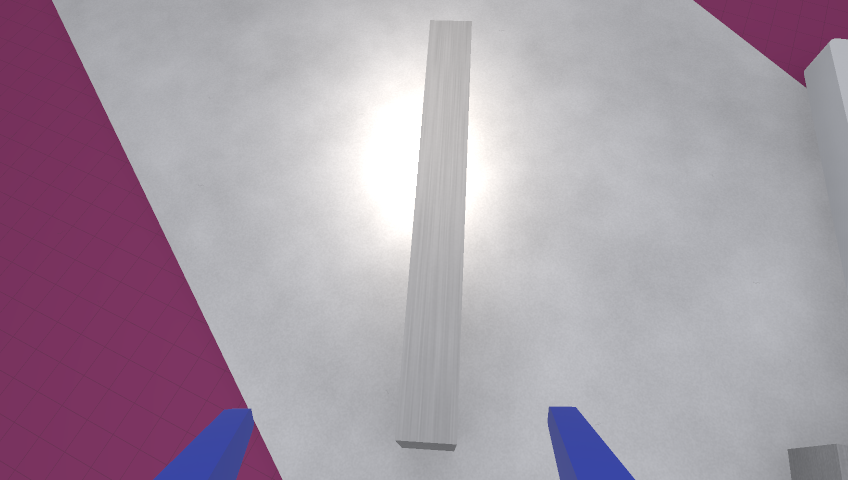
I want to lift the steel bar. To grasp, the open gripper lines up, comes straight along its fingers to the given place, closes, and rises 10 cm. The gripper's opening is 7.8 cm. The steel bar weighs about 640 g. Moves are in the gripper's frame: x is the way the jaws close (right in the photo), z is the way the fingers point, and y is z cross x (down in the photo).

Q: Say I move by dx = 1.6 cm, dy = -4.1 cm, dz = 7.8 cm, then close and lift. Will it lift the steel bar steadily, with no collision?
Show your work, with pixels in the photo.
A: Open fingertips: [345, 177] and [558, 173]
Their height above the table: 2.1 cm
Way in: clear.
The fingers overlap it by 1.6 cm from their tips.
Width at the pads: 1.8 cm
Once gripped, the pads press on it head-on.
Weight: about 640 g
Center of mass: [440, 210]
The pads can hold that.
Answer: Yes

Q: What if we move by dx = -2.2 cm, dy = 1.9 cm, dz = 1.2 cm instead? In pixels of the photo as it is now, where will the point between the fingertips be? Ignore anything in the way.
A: [330, 434]

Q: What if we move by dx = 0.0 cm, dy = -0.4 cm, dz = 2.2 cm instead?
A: [403, 350]

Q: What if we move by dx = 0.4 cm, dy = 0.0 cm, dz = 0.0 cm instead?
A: [413, 414]
